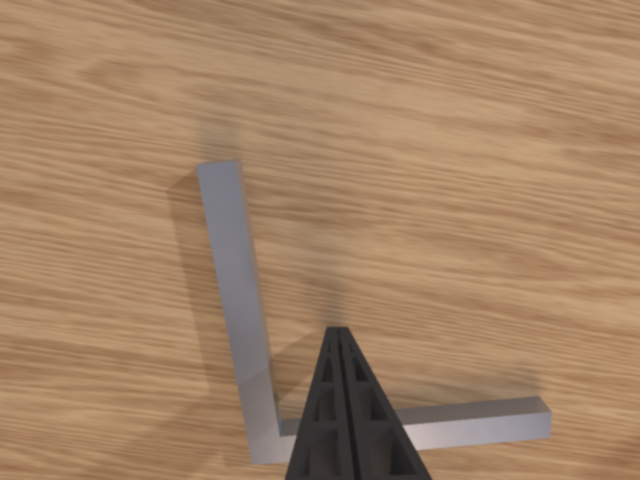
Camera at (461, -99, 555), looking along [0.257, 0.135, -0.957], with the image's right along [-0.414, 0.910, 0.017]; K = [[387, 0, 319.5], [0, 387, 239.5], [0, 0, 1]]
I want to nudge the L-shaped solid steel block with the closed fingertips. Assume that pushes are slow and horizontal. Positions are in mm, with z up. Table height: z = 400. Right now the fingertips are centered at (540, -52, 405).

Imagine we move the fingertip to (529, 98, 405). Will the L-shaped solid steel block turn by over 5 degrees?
No.

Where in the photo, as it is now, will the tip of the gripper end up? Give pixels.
(625, 430)
